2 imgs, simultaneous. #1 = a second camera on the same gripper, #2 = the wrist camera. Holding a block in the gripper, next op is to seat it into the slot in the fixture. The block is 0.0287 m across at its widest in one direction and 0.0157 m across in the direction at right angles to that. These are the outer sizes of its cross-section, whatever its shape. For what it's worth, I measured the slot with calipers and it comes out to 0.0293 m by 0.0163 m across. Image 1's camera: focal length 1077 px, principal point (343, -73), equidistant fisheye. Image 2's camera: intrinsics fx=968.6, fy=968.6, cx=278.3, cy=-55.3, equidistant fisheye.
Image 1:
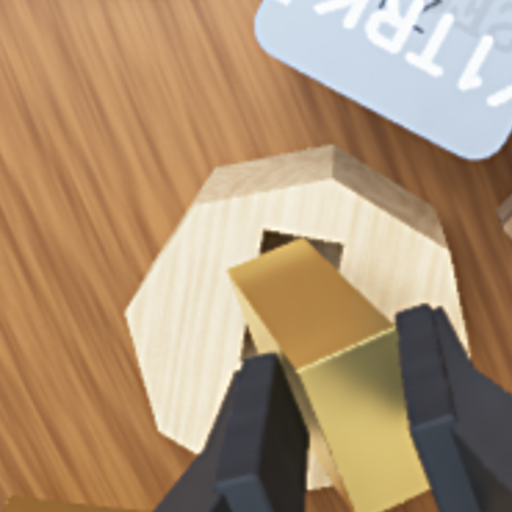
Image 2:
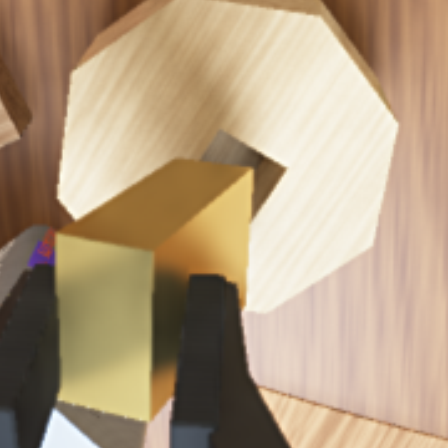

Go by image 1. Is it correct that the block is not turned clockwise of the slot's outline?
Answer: Yes
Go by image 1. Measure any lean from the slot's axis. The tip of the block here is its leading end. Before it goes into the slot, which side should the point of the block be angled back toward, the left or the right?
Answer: It should be angled back toward the right.
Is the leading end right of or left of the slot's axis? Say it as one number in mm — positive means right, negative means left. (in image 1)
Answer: +0.1
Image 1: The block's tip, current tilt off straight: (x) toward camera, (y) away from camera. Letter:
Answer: y
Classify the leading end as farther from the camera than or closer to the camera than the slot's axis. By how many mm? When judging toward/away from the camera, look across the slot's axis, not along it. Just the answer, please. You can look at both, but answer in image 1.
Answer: closer, 1.2 mm
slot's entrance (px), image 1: (290, 304)
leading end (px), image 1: (289, 319)
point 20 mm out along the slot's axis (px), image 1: (285, 341)
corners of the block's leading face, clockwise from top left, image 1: (225, 269), (302, 237), (350, 365), (276, 397)
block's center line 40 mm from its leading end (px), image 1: (356, 402)
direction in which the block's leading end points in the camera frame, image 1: [-0.30, 0.01, 0.95]
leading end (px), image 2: (211, 232)
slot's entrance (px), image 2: (217, 204)
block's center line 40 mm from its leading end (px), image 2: (128, 307)
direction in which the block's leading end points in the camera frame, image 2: [0.26, -0.03, 0.96]
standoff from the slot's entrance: 11.5 mm
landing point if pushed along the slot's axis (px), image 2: (213, 209)
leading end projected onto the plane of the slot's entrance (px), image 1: (292, 299)
